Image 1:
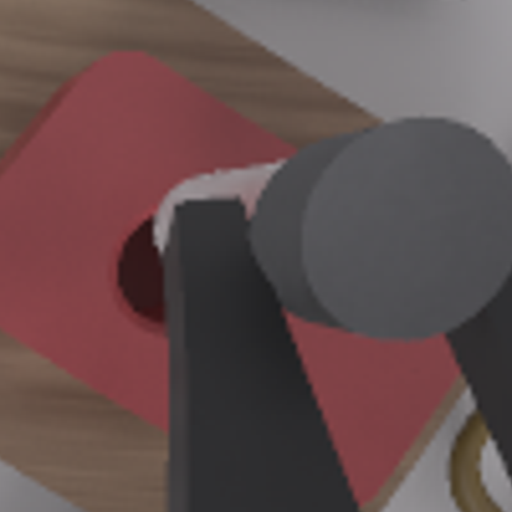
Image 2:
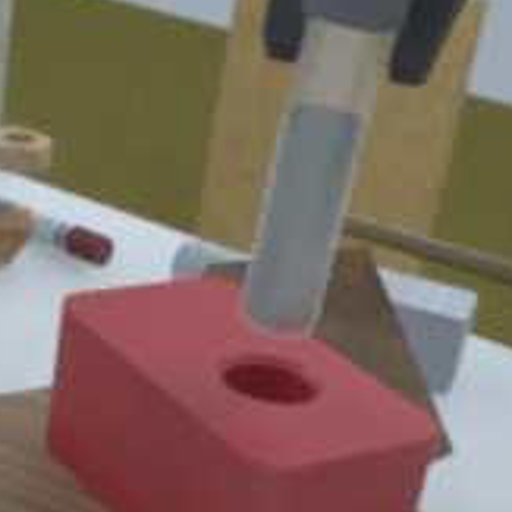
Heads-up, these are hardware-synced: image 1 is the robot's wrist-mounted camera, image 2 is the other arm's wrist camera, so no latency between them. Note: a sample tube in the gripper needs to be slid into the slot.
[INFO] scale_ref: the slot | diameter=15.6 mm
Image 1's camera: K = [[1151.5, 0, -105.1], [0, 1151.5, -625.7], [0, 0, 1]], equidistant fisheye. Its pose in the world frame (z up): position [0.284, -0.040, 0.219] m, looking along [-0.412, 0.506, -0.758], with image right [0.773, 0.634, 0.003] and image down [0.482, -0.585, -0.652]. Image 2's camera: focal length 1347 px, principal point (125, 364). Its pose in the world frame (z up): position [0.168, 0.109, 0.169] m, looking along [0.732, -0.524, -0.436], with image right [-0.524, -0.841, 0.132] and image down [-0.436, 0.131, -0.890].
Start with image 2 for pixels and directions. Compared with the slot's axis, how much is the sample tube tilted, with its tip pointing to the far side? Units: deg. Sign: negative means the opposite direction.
1
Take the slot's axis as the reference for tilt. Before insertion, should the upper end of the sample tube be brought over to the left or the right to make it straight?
left
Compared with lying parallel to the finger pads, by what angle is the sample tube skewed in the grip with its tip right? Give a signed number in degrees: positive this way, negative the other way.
-4
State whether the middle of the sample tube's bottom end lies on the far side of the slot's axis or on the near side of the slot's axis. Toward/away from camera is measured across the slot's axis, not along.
Near side
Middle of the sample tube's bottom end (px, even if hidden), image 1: (209, 226)
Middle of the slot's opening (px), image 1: (184, 267)
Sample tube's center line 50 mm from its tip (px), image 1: (354, 229)
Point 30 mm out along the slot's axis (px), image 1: (257, 280)
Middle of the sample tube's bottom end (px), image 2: (275, 323)
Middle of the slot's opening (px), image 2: (270, 378)
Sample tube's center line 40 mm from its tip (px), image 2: (336, 78)
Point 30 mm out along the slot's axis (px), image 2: (304, 208)
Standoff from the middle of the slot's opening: 1.21 cm
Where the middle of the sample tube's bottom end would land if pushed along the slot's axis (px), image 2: (261, 391)
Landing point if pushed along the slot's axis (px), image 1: (183, 224)
